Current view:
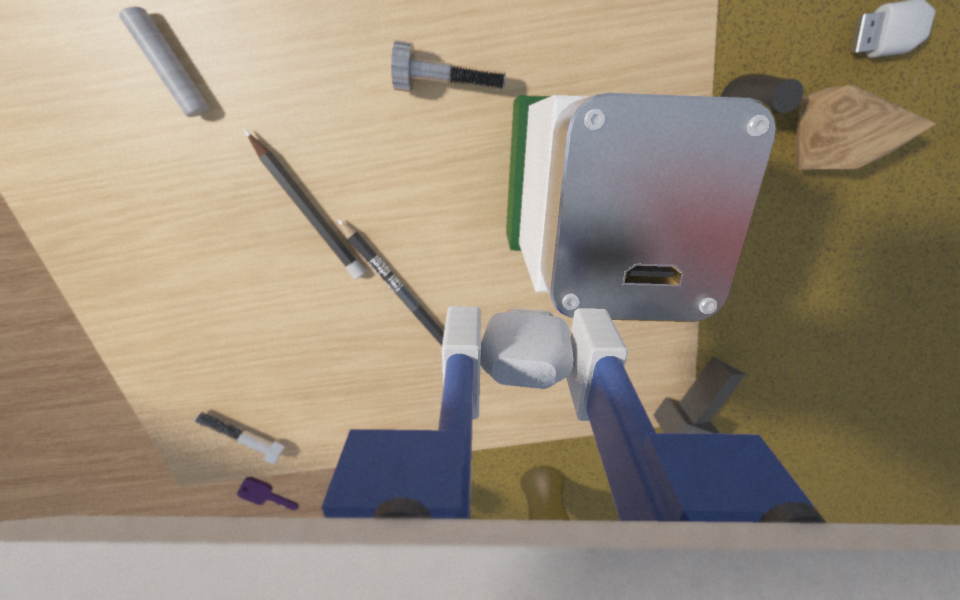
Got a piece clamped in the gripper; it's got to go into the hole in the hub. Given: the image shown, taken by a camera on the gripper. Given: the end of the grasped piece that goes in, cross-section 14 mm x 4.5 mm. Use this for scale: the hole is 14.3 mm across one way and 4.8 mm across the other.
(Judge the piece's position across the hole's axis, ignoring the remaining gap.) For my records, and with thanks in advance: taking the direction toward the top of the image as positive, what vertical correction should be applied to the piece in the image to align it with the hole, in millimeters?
+10.9 mm

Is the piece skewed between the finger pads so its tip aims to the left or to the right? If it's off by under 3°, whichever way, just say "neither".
right

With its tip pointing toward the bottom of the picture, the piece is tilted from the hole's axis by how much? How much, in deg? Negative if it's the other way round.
3

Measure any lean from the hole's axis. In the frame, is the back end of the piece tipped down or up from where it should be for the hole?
up

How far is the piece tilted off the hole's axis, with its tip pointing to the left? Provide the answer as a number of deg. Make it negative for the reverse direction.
-9

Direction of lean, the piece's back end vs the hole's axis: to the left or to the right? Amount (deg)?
9° left

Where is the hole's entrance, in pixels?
(653, 275)

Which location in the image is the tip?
(529, 317)

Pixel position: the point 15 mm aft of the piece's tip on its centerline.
(526, 342)

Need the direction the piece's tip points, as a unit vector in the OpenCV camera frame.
[0.15, -0.33, 0.93]

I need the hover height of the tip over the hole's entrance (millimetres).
2.3

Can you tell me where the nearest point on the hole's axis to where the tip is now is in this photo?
(657, 278)

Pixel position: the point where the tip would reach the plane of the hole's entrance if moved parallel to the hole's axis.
(528, 313)
